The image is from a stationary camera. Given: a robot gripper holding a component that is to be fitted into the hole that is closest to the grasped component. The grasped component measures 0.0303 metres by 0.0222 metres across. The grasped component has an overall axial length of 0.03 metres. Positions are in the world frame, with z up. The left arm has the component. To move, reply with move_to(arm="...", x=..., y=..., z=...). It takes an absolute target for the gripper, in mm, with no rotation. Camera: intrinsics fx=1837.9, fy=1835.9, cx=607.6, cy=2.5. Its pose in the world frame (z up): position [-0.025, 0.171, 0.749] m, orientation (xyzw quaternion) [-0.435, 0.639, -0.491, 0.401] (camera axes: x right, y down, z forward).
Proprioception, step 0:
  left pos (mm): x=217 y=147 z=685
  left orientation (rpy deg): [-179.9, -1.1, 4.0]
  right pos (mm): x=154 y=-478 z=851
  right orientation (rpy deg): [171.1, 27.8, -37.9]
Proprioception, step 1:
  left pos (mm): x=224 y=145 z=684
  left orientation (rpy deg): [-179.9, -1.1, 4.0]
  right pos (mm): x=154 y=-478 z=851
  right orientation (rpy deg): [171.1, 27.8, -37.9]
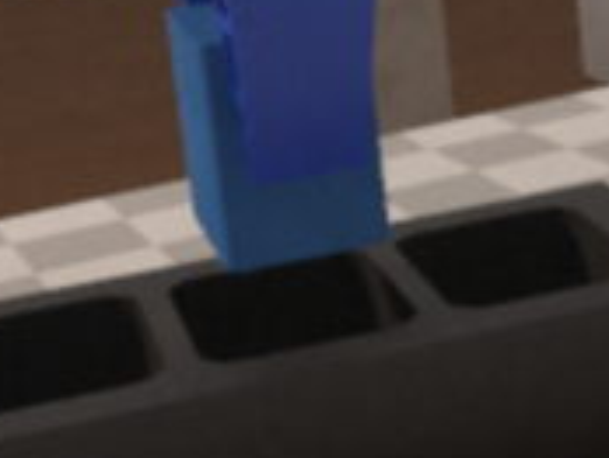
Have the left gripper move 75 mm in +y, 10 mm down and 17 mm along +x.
move_to(arm="left", x=241, y=220, z=674)
